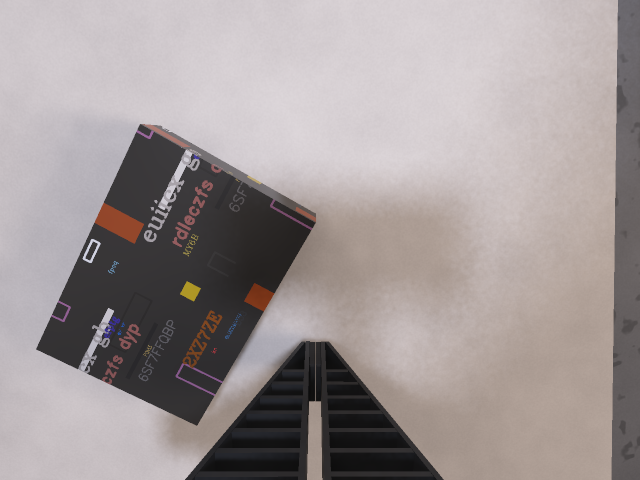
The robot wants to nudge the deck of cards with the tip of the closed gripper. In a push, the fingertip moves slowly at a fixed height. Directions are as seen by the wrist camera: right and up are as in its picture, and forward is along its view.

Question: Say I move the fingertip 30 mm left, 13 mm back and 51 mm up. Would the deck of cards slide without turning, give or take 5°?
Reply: No

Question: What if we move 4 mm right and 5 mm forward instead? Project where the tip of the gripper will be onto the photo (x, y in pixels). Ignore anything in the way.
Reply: (324, 355)

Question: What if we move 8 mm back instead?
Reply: (315, 364)

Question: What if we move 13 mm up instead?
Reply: (315, 324)
